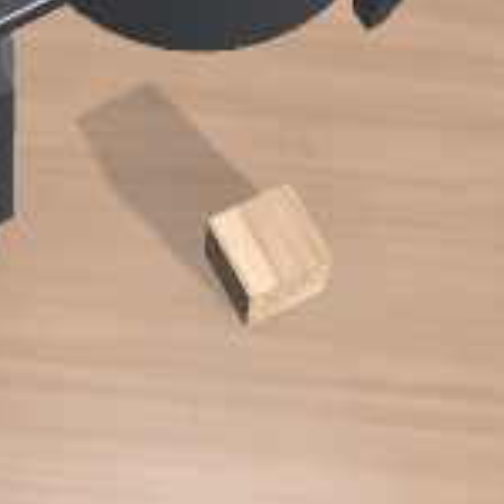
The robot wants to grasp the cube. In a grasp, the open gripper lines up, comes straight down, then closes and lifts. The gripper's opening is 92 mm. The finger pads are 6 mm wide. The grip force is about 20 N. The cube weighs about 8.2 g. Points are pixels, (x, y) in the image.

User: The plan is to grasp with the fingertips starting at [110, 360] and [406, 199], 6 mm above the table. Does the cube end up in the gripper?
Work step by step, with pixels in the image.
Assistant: Way in: clear.
The fingers overlap it by 18 mm from their tips.
Width at the pads: 24 mm
Once gripped, the pads press on it head-on.
Weight: about 8.2 g
Center of mass: [266, 255], 3 mm horizontally from the middle of where it's gripped
The pads can hold that.
Answer: Yes.
